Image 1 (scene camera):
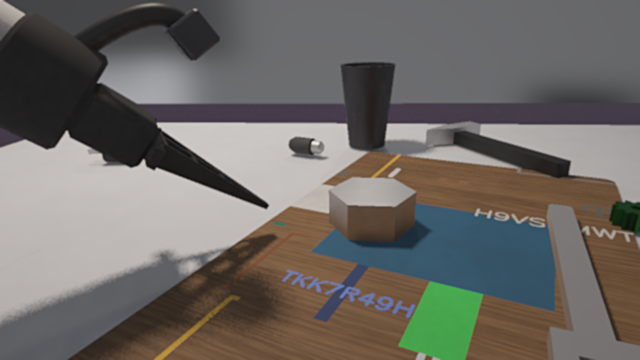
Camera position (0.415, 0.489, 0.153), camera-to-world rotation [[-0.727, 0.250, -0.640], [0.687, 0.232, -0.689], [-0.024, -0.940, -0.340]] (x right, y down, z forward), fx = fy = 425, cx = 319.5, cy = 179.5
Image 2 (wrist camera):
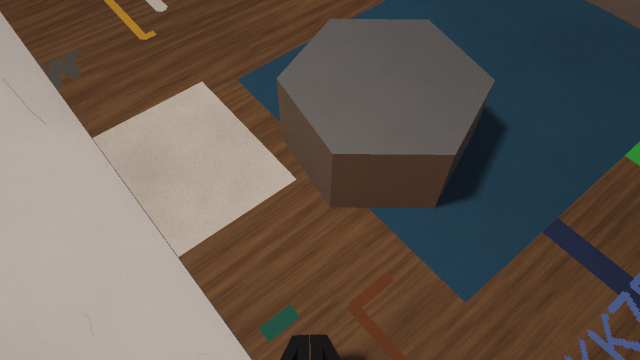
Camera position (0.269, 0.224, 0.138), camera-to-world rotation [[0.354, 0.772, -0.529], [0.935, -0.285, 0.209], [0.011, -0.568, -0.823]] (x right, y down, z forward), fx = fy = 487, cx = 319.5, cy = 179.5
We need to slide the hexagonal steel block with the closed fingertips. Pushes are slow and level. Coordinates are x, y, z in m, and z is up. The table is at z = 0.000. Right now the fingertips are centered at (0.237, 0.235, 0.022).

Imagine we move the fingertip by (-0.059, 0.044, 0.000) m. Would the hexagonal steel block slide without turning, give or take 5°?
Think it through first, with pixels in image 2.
The push goes from (309, 342) to (377, 117).
In image 2, it goes mostly up.
The center of mass is at (380, 110). Projected to the push's height, it's at (383, 94).
The push's line passes through the center of mass.
Pushing up, through the center of mass, slides it with almost no turn.
Answer: Yes
